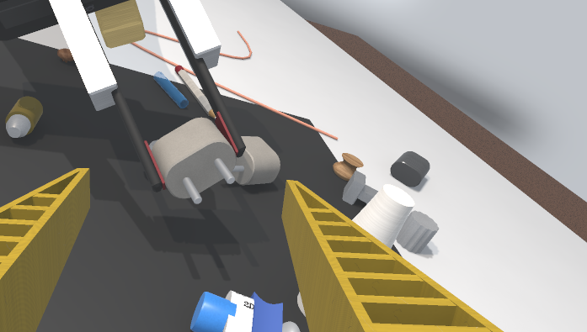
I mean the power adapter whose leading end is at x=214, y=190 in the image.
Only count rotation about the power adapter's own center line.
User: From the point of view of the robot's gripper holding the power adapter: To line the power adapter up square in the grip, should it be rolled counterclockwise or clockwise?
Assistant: counterclockwise
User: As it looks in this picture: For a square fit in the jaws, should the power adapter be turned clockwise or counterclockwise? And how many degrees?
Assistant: 11° clockwise
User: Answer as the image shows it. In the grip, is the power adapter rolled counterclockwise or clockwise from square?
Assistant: counterclockwise
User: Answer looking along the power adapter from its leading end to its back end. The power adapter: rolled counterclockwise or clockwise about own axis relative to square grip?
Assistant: counterclockwise
